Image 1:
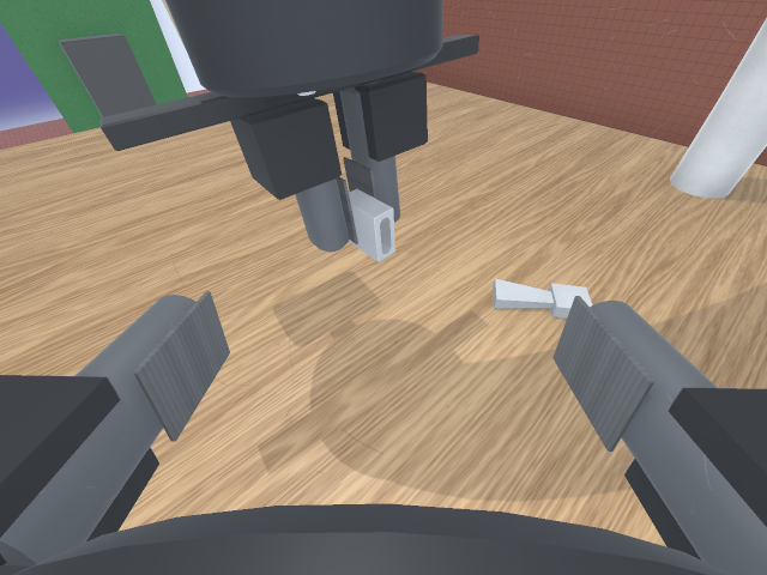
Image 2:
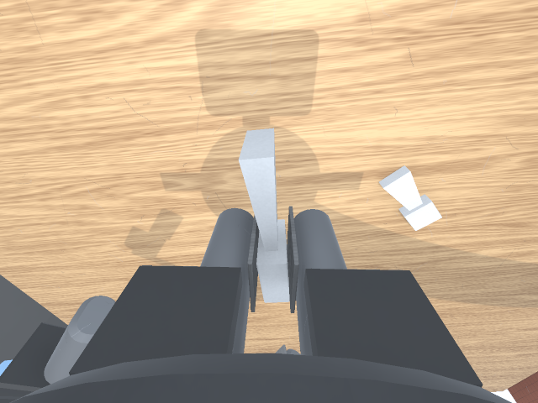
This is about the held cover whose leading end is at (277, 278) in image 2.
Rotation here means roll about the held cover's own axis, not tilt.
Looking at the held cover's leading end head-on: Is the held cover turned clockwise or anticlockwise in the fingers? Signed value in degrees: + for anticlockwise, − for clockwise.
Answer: 0
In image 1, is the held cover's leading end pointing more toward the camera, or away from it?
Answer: toward
